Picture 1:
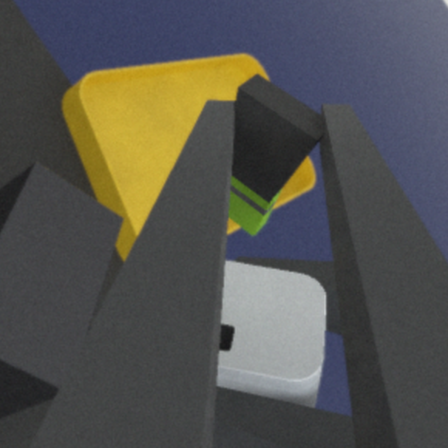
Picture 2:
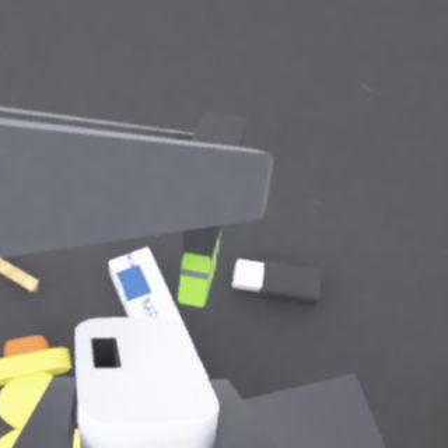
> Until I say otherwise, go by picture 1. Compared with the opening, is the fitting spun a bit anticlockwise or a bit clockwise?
clockwise
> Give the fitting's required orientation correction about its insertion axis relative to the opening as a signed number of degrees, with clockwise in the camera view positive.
-22°
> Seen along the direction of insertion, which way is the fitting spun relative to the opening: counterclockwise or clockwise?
It's spun clockwise.
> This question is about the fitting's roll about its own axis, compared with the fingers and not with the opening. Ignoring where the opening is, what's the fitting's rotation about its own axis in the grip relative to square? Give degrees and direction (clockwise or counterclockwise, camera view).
31° clockwise
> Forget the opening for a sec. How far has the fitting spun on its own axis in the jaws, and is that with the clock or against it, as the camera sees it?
31 degrees with the clock
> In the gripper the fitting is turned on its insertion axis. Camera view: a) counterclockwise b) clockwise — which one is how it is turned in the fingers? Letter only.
b
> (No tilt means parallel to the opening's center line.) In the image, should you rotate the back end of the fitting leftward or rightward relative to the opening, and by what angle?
Leftward, 15°
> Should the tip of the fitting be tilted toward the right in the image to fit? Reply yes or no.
yes
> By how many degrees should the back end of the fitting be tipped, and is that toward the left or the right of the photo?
15°, toward the left.
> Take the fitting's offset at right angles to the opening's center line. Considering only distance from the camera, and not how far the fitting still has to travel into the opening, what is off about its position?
It is too far from the camera
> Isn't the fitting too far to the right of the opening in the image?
Yes
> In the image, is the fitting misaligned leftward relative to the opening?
No
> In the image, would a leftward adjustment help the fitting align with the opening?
Yes
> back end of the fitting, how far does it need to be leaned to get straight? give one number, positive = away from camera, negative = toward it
+4°
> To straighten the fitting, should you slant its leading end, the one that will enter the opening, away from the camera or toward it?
toward
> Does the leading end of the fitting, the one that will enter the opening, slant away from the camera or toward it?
away
